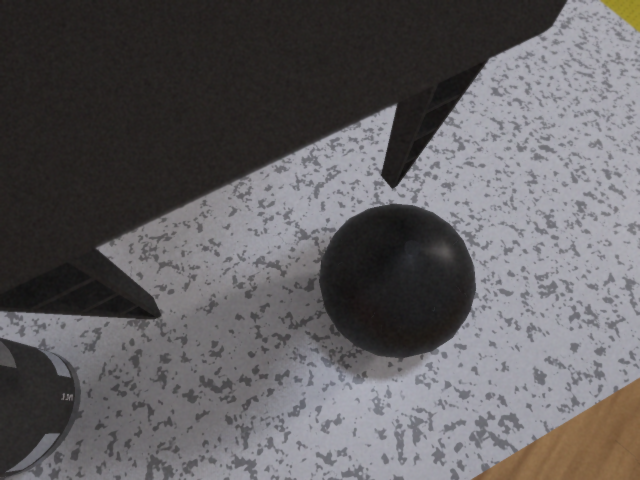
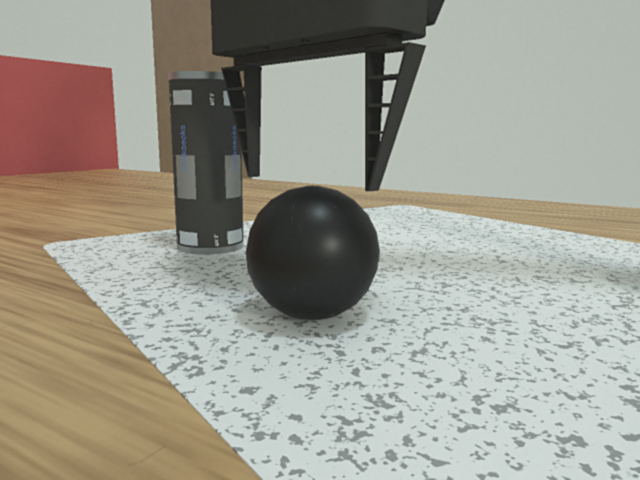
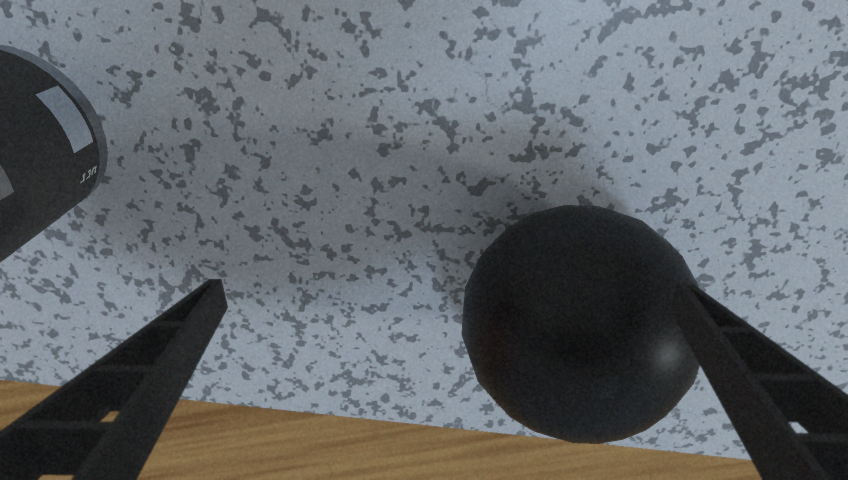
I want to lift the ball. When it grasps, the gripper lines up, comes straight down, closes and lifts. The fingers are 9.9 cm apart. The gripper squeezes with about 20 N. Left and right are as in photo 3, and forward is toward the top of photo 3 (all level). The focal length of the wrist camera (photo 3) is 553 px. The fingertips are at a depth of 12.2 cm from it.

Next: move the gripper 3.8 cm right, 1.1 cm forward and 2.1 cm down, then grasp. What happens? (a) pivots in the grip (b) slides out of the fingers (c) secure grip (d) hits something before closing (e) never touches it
e

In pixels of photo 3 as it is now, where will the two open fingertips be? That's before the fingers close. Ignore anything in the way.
(399, 210) and (814, 211)

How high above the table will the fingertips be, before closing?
4.3 cm
